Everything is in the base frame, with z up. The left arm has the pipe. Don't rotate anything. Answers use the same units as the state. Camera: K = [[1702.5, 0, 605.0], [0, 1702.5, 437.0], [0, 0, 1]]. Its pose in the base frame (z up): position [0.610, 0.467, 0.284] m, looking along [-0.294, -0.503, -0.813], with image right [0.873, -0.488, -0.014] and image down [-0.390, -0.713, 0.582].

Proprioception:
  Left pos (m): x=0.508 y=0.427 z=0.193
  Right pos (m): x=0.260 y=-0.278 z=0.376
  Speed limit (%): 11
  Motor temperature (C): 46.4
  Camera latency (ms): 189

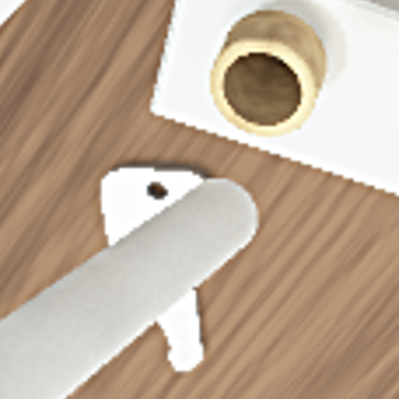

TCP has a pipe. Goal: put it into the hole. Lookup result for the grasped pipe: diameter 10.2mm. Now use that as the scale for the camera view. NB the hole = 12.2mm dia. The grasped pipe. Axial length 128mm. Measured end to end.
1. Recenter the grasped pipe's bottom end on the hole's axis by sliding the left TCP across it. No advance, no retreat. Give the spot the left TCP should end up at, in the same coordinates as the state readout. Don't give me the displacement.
x=0.507 y=0.428 z=0.193

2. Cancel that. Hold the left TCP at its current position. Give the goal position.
x=0.508 y=0.427 z=0.193
